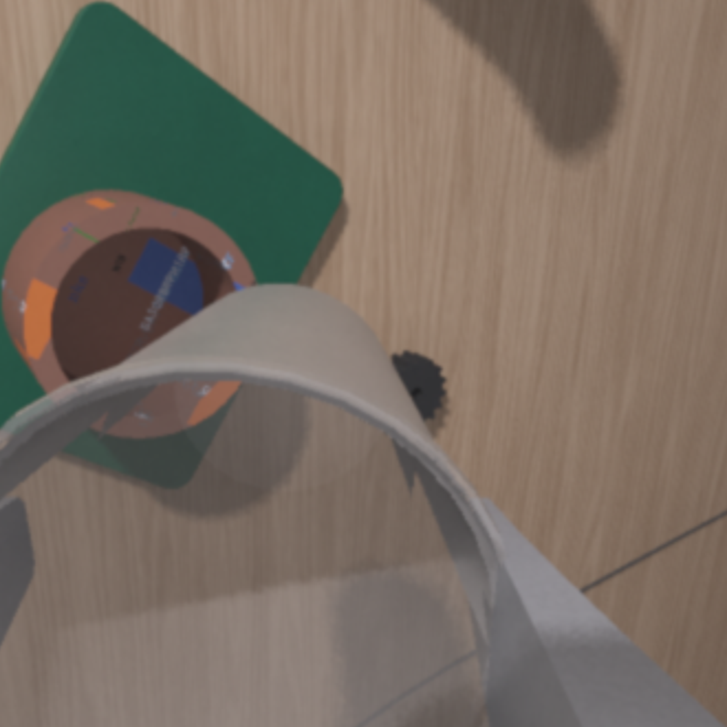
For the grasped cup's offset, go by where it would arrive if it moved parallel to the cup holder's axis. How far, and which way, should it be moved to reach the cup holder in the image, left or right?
3.1 mm left

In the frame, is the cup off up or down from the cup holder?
up

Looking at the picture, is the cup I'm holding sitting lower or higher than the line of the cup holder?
higher

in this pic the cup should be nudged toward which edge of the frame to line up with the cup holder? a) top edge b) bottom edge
b

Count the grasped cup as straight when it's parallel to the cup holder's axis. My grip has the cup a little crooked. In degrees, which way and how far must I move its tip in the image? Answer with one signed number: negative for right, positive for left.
30.6°
